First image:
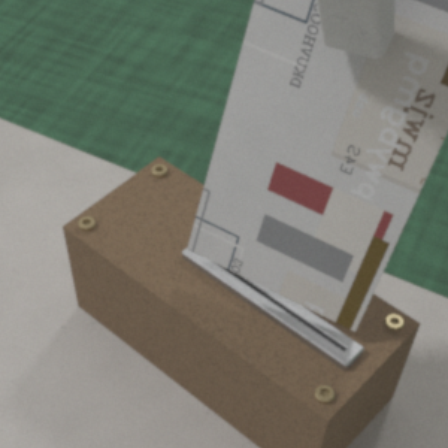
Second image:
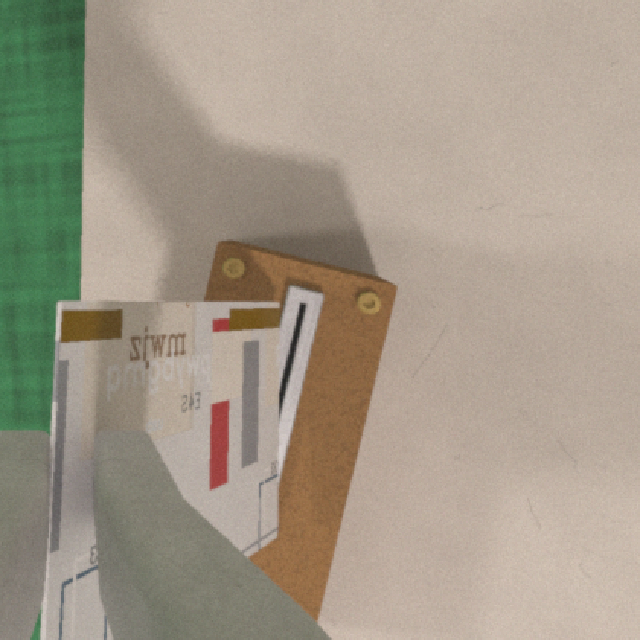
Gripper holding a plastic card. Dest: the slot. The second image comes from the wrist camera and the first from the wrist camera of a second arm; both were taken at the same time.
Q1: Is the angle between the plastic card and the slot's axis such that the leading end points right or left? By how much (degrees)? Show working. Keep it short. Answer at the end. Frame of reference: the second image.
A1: Leading end at (277, 416)
50 mm back along its center line: (174, 451)
If it were straight, that would be at (270, 490)
The difference has a component of 98.3 px left
At about 5.77 px/mm, that's 98.3 / 5.77 = 17.0 mm
Its tail end leans asin(17.0 / 50) = 20° that way, so its leading end points right
Answer: 20° right
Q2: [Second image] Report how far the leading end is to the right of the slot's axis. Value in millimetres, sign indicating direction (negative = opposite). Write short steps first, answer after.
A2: Leading end at (277, 416), slot at (277, 412)
Gap along the axis ≈ 3.5 mm
Pushed straight in, it lands at (277, 413)
Its miss has a component of 0.1 px left
Scale that way ≈ 4.28 px/mm
Offset = 0.1 / 4.28 = 0.0 mm
Answer: 0.0
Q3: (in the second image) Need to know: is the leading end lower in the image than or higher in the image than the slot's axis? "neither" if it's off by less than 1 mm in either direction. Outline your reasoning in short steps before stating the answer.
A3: Leading end at (277, 416), slot at (277, 412)
Gap along the axis ≈ 3.5 mm
Pushed straight in, it lands at (277, 413)
Its miss has a component of 0.8 px toward the bottom of the picture
Scale that way ≈ 4.19 px/mm
Offset = 0.8 / 4.19 = 0.2 mm
Answer: neither
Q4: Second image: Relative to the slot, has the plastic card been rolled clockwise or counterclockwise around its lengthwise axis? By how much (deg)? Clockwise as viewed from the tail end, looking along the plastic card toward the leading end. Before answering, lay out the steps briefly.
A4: Across its leading end, its midline runs from (276, 529) to (278, 307)
Matched to the slot, that would run from (252, 520) to (302, 312)
So it's rolled about 13° counterclockwise
Answer: 13° counterclockwise
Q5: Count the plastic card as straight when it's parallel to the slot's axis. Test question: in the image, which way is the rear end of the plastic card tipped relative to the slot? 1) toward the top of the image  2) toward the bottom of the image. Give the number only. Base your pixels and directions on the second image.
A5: 1
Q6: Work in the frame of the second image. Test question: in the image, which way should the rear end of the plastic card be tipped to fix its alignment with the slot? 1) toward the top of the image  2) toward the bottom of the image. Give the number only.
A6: 2
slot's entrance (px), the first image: (269, 297)
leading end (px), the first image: (269, 289)
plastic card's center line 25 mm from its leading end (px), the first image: (296, 213)
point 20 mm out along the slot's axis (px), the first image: (274, 249)
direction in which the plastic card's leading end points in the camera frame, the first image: [-0.23, 0.75, 0.61]
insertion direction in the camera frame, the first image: [0.00, 0.58, 0.82]
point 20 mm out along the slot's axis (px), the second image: (275, 434)
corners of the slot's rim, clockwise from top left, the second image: (299, 306), (305, 308), (255, 518), (249, 516)
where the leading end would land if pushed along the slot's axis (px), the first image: (268, 296)
